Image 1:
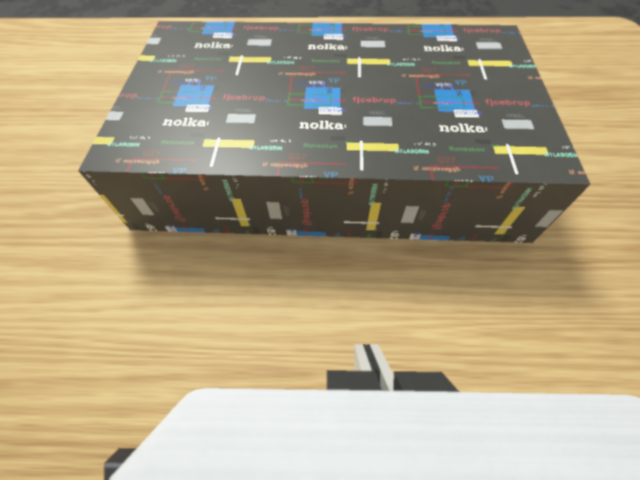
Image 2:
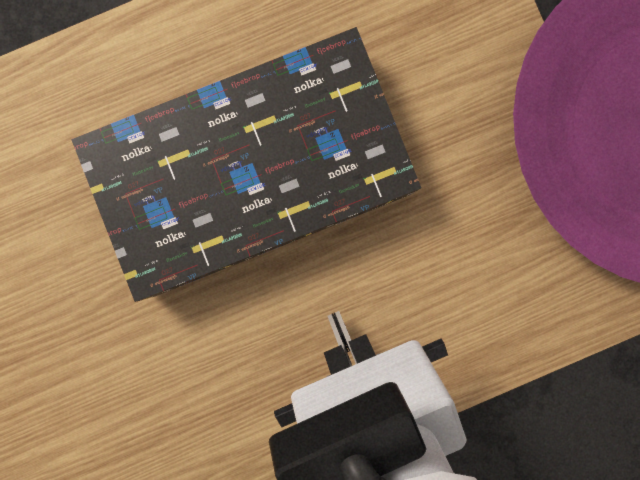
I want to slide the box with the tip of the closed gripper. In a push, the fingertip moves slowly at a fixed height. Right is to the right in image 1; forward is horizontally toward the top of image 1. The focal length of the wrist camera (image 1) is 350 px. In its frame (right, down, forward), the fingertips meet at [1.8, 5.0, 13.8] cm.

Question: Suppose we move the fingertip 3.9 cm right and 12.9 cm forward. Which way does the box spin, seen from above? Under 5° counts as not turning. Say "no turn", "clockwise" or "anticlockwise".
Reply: anticlockwise

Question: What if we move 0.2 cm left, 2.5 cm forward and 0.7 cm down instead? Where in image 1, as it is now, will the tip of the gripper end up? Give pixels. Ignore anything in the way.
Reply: [356, 311]

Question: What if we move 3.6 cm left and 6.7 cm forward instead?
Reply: [284, 225]

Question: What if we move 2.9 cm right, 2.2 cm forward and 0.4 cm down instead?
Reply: [428, 314]

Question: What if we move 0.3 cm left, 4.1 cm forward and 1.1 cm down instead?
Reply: [350, 282]
